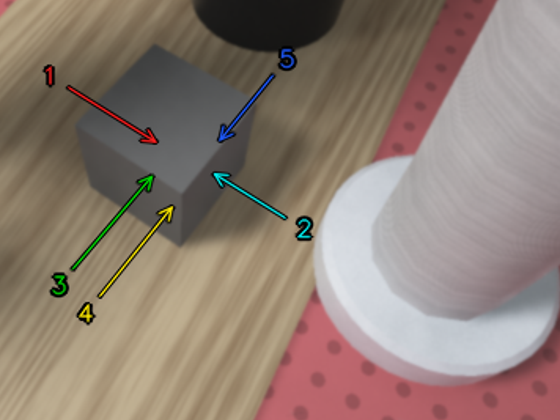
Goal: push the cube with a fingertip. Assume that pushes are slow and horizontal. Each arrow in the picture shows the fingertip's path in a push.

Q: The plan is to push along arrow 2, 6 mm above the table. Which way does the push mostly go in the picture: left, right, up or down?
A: left

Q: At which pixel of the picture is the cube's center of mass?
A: (167, 147)

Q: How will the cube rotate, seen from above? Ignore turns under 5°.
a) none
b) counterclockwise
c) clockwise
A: b
